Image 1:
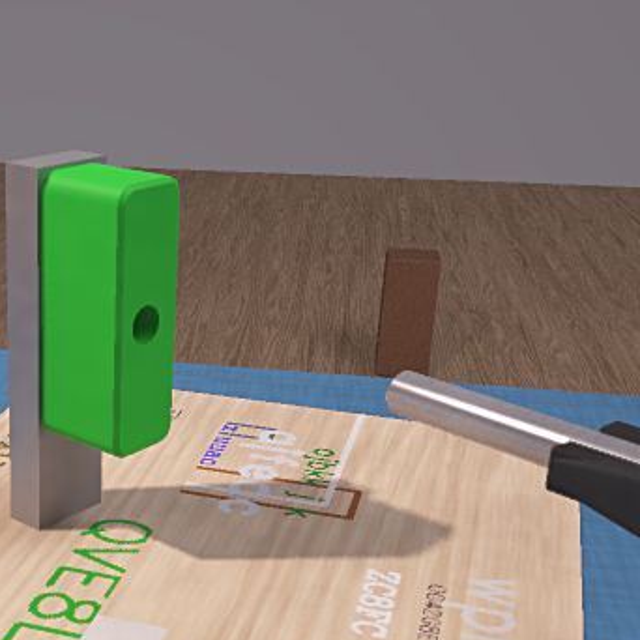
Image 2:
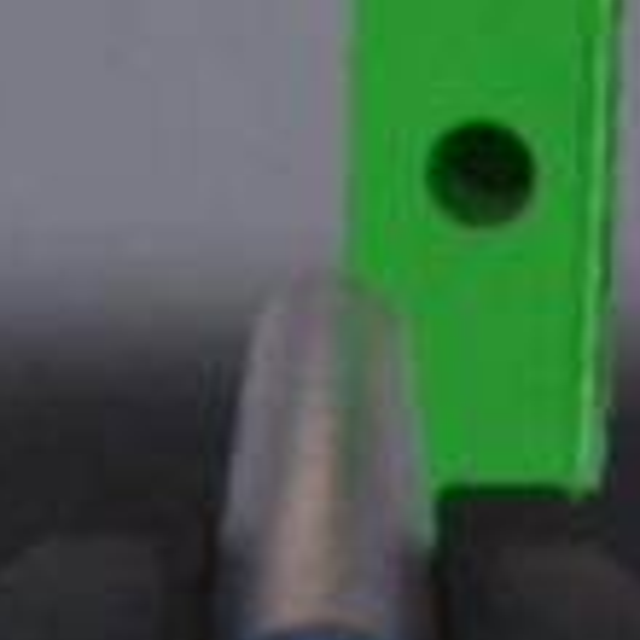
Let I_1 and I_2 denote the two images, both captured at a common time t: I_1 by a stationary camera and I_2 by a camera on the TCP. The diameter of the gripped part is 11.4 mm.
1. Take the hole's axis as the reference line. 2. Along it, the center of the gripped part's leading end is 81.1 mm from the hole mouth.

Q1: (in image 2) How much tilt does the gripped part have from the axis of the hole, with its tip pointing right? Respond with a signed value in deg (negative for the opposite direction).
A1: -9
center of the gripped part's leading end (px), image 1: (397, 390)
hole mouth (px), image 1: (145, 325)
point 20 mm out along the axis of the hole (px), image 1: (199, 340)
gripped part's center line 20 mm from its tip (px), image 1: (463, 413)
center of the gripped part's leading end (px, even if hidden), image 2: (329, 341)
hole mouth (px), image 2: (480, 174)
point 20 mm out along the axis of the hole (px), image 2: (461, 206)
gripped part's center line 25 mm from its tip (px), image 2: (327, 436)
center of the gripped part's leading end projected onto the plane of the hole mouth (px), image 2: (447, 172)
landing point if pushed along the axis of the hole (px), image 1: (153, 322)
